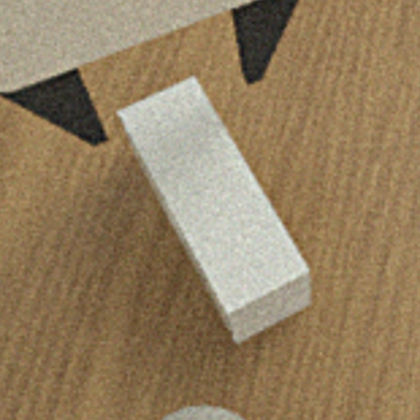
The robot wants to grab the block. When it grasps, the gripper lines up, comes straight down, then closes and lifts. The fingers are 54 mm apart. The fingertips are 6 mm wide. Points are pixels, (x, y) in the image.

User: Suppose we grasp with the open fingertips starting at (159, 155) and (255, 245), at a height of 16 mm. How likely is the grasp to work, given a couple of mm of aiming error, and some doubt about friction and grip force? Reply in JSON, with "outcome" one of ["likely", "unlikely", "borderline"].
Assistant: {"outcome": "unlikely"}
